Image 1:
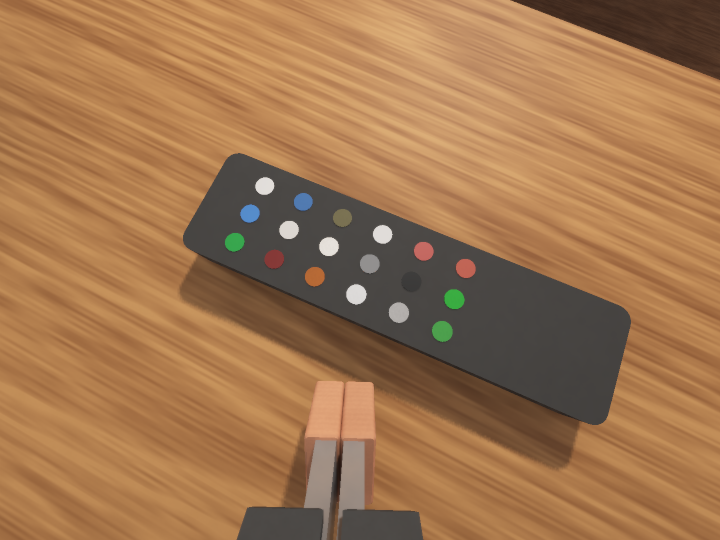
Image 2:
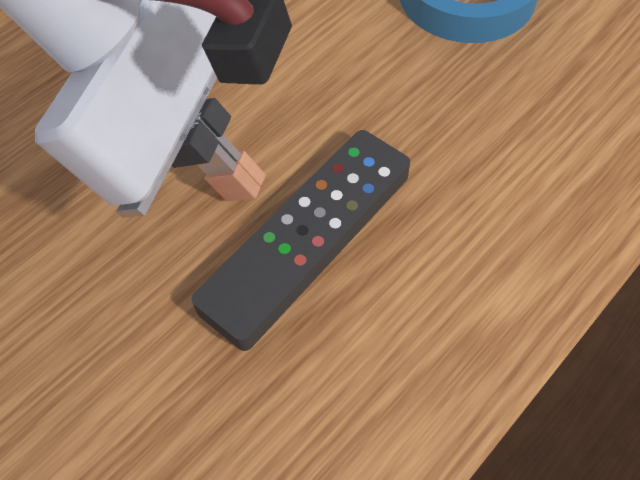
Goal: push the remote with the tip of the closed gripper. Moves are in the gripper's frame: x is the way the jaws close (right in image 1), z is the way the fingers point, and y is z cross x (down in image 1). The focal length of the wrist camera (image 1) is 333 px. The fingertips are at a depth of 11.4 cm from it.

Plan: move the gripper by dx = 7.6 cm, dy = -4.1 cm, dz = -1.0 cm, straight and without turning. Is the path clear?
Yes.

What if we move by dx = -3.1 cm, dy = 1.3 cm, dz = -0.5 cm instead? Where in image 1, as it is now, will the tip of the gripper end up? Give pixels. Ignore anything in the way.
[253, 451]
